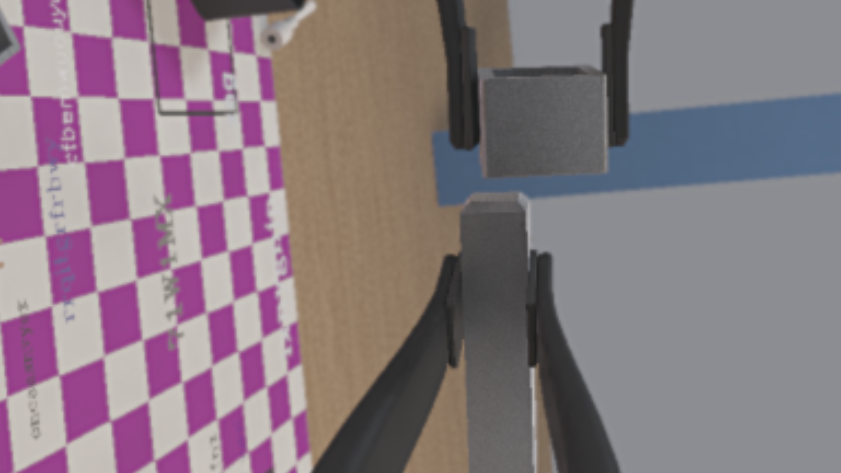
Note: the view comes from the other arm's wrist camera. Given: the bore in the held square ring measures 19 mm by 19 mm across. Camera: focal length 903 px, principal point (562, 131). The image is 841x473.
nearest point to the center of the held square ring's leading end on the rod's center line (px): (494, 162)
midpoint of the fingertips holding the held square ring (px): (540, 145)

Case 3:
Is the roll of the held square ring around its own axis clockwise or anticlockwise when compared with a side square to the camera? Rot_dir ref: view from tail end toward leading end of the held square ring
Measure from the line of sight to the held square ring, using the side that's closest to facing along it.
anticlockwise

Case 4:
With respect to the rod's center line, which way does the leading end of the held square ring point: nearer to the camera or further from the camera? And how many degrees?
2.2 degrees further
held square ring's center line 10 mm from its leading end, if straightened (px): (539, 117)
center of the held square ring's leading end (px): (540, 164)

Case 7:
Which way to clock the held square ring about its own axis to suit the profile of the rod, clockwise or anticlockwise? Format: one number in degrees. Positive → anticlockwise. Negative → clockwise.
-6.7

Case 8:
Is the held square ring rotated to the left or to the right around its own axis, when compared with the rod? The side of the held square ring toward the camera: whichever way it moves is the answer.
right
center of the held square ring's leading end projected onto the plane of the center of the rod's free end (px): (541, 199)
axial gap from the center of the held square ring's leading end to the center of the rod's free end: 7.6 mm

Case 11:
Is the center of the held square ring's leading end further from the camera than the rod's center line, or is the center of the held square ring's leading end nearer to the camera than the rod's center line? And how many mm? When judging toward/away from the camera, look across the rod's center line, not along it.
Hard to tell from this view: somewhere between 7.0 mm nearer and 4.0 mm further. A closer look or another angle would help.
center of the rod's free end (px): (495, 196)

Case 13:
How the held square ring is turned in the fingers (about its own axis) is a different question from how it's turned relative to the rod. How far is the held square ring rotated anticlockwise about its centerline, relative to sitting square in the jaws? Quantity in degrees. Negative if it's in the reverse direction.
6.7
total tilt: 2.2 degrees
